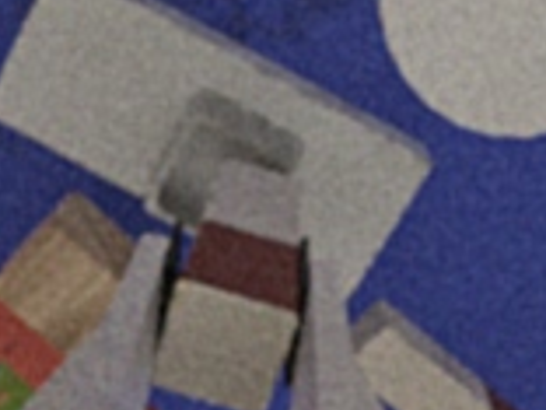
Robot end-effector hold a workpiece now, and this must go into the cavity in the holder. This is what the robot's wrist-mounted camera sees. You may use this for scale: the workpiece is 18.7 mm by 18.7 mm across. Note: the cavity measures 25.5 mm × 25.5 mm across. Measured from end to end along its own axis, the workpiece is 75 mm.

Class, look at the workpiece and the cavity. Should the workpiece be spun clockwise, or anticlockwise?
clockwise

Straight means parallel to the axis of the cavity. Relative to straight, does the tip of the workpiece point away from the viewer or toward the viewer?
away

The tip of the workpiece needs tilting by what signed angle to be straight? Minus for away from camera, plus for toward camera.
+3°

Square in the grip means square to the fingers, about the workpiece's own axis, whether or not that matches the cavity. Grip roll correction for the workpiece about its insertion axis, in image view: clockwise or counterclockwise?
counterclockwise

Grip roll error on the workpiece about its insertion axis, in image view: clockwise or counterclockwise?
clockwise

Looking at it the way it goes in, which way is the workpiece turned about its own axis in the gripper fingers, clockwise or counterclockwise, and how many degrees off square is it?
10° clockwise

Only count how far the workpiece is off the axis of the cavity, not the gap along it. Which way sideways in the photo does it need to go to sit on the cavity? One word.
left

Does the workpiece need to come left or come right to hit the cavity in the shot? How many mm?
Left, 8.2 mm

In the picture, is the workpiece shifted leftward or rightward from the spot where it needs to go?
It's shifted rightward.

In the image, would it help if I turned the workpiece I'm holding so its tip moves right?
No
